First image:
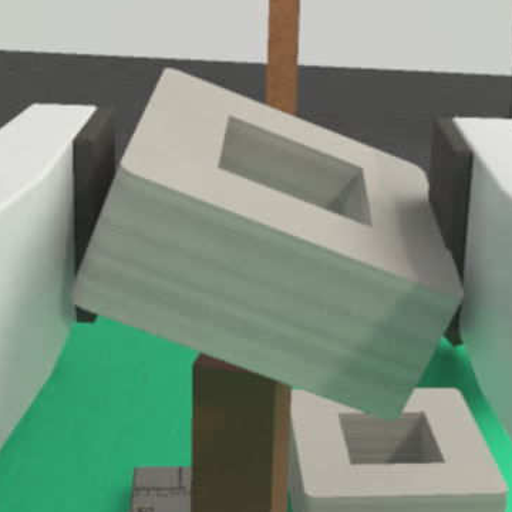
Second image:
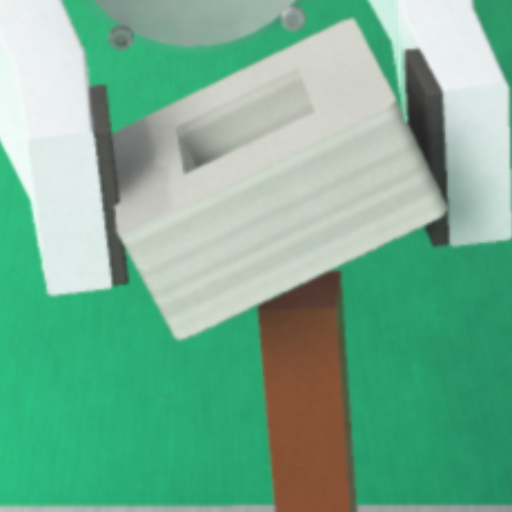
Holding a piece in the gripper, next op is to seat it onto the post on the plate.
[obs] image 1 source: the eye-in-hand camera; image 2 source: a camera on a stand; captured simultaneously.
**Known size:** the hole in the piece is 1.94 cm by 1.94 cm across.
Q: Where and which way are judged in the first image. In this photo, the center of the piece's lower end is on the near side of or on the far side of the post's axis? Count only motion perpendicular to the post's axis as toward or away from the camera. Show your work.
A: The first image: lower end at (244, 282), post at (244, 350)
The second image: lower end at (295, 222), post at (299, 289)
Let g be the gap along the axis, d the offset away from the first image's camera, and s the offset to the right in the first image
s ≈ -0.2 mm
In the first image it looks 8.7 mm out along the axis: 0.89 g + 0.46 d = 8.7
In the second image it looks 9.4 mm out along the axis: 0.88 g - 0.47 d - 0.06 s = 9.4
Solving: g = 10.2 mm, d = -0.8 mm
Answer: Near side

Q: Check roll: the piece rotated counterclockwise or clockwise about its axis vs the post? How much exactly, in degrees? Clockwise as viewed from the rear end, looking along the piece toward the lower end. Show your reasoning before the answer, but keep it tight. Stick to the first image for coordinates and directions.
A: Across its lower end, its midline runs from (99, 227) to (385, 335)
Matched to the post, that would run from (109, 215) to (384, 351)
So it's rolled about 12° counterclockwise
Answer: 12° counterclockwise

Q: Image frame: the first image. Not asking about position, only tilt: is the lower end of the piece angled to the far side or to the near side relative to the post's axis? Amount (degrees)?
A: 5° to the far side

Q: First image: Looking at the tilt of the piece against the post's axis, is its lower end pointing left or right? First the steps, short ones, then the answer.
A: Lower end at (244, 282)
10 mm back along its center line: (274, 216)
If it were straight, that would be at (246, 209)
The difference has a component of 27.5 px right
At about 7.88 px/mm, that's 27.5 / 7.88 = 3.5 mm
Its rear end leans asin(3.5 / 10) = 20° that way, so its lower end points left
Answer: Left
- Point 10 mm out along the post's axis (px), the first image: (246, 280)
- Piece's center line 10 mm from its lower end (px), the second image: (265, 163)
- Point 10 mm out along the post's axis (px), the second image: (295, 227)
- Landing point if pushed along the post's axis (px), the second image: (300, 286)
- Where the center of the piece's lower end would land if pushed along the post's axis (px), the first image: (243, 353)

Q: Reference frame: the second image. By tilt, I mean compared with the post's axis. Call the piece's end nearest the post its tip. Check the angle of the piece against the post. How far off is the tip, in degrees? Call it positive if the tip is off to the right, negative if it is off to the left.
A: +21°

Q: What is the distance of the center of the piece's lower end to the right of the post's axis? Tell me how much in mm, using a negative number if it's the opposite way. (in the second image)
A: +0.1
